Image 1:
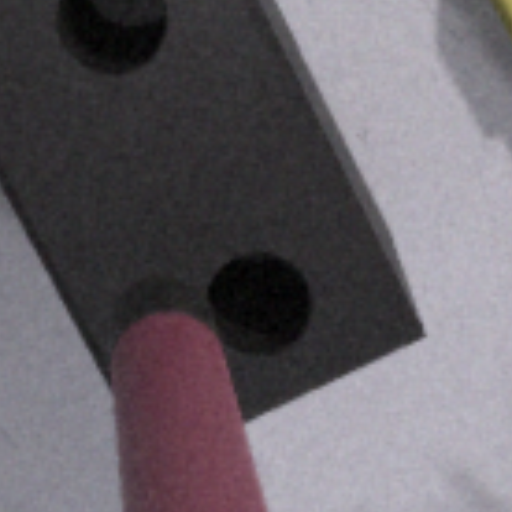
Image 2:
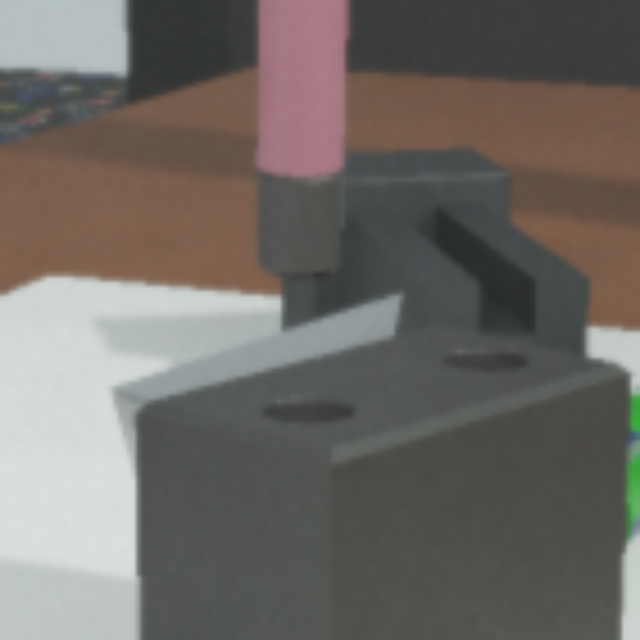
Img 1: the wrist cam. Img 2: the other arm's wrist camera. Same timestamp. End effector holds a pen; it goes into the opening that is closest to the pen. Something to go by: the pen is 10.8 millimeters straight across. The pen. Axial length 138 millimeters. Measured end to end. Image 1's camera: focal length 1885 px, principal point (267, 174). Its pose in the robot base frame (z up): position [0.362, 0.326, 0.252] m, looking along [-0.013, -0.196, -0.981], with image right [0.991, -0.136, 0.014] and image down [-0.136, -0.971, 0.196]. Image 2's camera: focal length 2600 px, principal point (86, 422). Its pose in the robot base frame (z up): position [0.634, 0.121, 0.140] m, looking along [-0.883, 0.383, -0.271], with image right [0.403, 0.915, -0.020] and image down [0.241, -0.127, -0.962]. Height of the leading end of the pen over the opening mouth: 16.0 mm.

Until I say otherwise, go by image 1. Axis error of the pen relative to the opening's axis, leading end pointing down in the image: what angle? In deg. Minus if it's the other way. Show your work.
Leading end at (159, 325)
30 mm back along its center line: (178, 427)
If it were straight, that would be at (145, 421)
The difference has a component of 6.7 px down in the image
At about 11.2 px/mm, that's 6.7 / 11.2 = 0.6 mm
Its back end leans asin(0.6 / 30) = 1° that way, so its leading end points up in the image
So: -1
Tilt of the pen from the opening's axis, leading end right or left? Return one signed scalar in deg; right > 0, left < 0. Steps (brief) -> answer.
Leading end at (159, 325)
30 mm back along its center line: (178, 427)
If it were straight, that would be at (145, 421)
The difference has a component of 33.5 px right
At about 11.74 px/mm, that's 33.5 / 11.74 = 2.9 mm
Its back end leans asin(2.9 / 30) = 6° that way, so its leading end points left
So: -6
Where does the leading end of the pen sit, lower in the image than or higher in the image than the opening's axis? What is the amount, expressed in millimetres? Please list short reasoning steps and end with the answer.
Leading end at (159, 325), opening at (257, 305)
Gap along the axis ≈ 16.0 mm
Pushed straight in, it lands at (165, 284)
Its miss has a component of 20.9 px up in the image
Scale that way ≈ 8.86 px/mm
Offset = 20.9 / 8.86 = 2.4 mm
So: higher, 2.4 mm
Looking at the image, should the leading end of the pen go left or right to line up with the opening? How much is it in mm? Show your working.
Leading end at (159, 325), opening at (257, 305)
Gap along the axis ≈ 16.0 mm
Pushed straight in, it lands at (165, 284)
Its miss has a component of 91.3 px left
Scale that way ≈ 9.16 px/mm
Offset = 91.3 / 9.16 = 10.0 mm
So: right, 10.0 mm
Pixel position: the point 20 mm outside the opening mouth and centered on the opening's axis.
(259, 358)
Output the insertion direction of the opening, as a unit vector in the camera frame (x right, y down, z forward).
[-0.01, -0.20, 0.98]
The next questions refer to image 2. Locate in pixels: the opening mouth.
(308, 410)
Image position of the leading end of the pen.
(298, 268)
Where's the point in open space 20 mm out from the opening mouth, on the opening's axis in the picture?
(308, 254)
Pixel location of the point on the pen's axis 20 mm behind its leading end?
(300, 116)
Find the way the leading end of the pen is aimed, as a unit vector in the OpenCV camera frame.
[0.01, 0.93, 0.36]
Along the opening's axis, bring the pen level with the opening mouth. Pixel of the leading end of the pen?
(298, 389)
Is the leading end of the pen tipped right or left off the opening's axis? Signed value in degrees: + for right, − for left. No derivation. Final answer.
-1
